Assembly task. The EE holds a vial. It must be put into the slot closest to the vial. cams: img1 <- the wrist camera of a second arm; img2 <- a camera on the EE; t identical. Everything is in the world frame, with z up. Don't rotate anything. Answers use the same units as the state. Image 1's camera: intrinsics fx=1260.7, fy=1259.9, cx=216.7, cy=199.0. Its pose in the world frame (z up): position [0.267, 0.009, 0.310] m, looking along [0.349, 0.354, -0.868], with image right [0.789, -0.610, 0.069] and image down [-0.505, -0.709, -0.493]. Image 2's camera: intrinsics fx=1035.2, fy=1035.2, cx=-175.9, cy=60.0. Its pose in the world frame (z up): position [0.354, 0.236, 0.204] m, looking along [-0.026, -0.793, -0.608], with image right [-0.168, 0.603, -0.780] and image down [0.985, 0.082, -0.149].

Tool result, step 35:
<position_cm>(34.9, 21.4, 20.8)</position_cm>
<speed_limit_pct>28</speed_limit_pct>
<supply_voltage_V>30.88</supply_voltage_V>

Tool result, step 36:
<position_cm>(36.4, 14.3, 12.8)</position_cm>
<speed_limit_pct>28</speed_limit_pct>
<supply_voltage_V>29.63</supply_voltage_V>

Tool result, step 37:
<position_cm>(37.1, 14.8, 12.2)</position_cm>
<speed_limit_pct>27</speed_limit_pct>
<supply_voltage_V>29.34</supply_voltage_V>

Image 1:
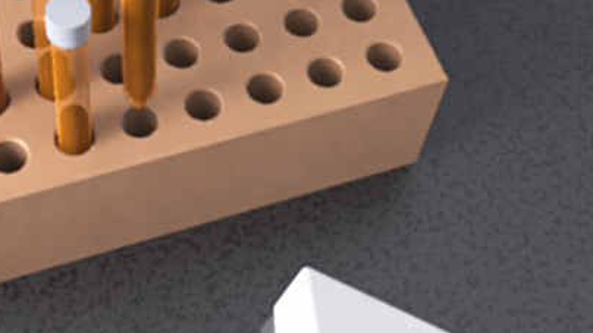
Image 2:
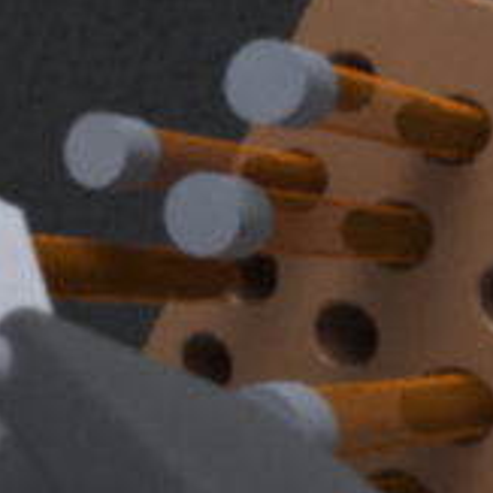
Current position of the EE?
(37.1, 14.8, 12.2)

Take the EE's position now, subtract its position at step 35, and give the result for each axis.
(2.2, -6.6, -8.6)

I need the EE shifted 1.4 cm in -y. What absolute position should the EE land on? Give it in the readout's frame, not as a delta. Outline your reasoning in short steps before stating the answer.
Now at (37.1, 14.8, 12.2)
Move by (0.0, -1.4, 0.0)
x: 37.1 + 0.0 = 37.1
y: 14.8 - 1.4 = 13.4
z: 12.2 + 0.0 = 12.2
Final answer: (37.1, 13.4, 12.2)

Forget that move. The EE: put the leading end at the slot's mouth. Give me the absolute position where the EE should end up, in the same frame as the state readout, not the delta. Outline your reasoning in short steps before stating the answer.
Now at (37.1, 14.8, 12.2)
Move by (-0.1, -0.1, -0.5)
x: 37.1 - 0.1 = 37.0
y: 14.8 - 0.1 = 14.7
z: 12.2 - 0.5 = 11.7
Final answer: (37.0, 14.7, 11.7)
